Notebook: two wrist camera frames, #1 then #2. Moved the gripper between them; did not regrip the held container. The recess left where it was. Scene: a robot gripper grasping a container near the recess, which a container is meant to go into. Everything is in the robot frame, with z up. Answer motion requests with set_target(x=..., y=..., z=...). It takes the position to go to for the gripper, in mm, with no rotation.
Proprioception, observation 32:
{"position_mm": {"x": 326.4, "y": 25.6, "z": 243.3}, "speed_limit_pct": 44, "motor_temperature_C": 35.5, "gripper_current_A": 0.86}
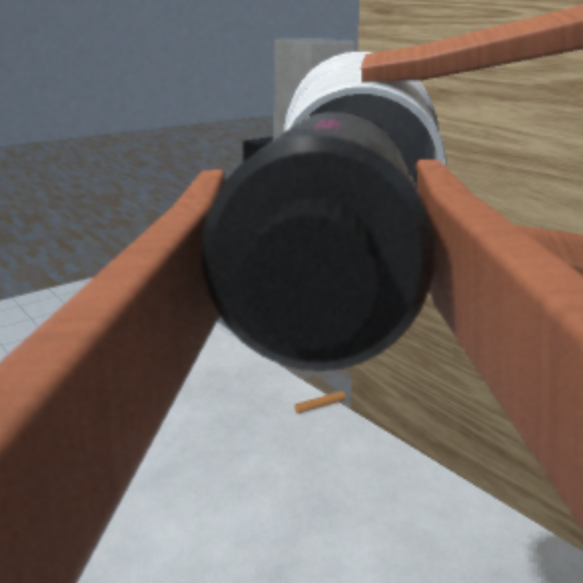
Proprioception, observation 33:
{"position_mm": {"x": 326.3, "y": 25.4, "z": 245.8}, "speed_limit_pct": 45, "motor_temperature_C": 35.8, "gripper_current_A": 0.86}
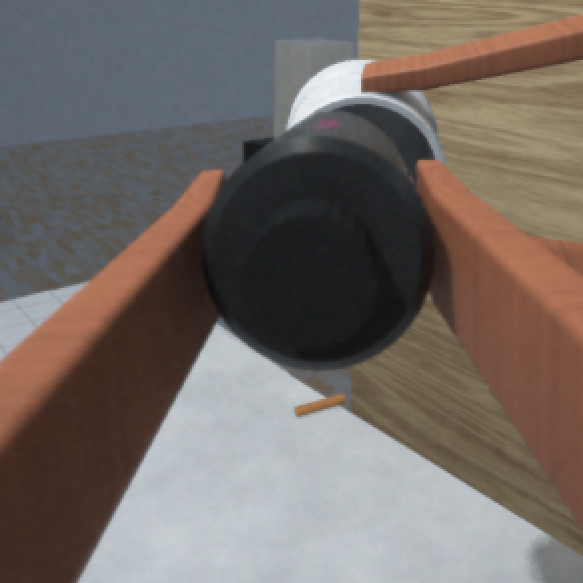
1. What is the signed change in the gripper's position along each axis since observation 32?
{"x": -0.1, "y": -0.2, "z": 2.5}
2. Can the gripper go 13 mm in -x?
set_target(x=313.3, y=25.4, z=245.8)
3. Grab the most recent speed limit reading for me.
45%
